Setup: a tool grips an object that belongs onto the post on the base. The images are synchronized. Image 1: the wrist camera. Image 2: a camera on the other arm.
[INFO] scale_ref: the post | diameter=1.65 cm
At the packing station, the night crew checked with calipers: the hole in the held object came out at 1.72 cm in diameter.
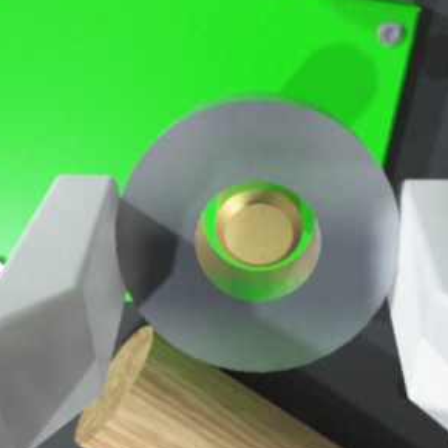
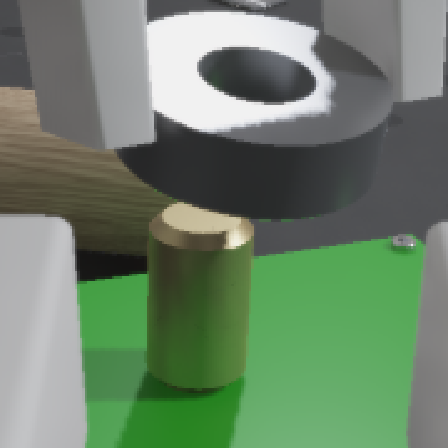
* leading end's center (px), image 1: (258, 218)
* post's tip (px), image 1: (258, 234)
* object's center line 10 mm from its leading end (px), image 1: (258, 238)
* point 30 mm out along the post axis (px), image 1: (257, 335)
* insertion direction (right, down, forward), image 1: [-0.01, -0.41, 0.91]
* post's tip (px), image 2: (202, 216)
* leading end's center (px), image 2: (244, 146)
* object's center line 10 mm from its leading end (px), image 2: (255, 85)
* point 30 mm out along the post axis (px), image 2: (209, 30)
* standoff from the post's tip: 15.8 mm
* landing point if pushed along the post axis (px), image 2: (239, 244)
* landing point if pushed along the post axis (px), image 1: (259, 177)
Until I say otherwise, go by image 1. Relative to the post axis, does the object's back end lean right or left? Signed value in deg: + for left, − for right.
0
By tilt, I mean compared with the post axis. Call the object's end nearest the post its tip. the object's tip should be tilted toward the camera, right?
yes
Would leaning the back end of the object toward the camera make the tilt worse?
Yes
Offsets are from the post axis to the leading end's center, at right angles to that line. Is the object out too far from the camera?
No
